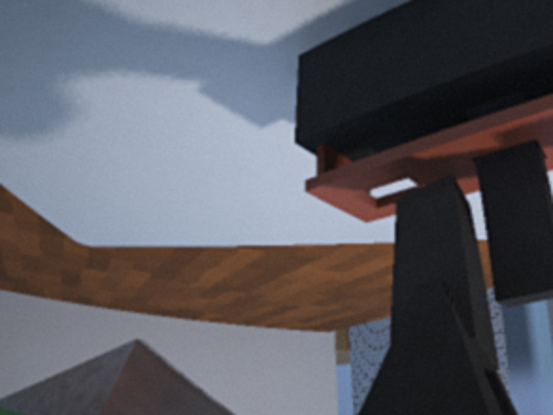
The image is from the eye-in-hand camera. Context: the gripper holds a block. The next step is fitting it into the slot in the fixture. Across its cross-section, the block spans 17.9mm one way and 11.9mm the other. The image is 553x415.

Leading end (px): (433, 202)
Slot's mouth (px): (391, 194)
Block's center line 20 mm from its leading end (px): (436, 245)
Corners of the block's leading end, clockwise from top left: (395, 199), (452, 172), (470, 204), (416, 229)
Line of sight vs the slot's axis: 66°
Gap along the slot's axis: 9.4 mm
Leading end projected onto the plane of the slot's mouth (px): (430, 173)
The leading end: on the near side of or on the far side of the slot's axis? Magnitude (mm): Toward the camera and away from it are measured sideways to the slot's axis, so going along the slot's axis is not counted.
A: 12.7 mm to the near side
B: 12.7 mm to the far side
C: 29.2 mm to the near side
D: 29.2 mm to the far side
A
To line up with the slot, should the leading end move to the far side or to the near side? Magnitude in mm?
12.7 mm to the far side
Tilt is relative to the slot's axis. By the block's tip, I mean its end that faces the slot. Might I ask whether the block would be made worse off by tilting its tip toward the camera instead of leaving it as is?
No
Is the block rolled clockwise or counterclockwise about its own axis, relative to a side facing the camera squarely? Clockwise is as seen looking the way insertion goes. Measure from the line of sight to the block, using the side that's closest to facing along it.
Counterclockwise
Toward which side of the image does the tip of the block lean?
Right
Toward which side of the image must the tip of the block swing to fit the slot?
Left
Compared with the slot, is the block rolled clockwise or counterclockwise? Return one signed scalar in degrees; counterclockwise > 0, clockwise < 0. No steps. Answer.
-1
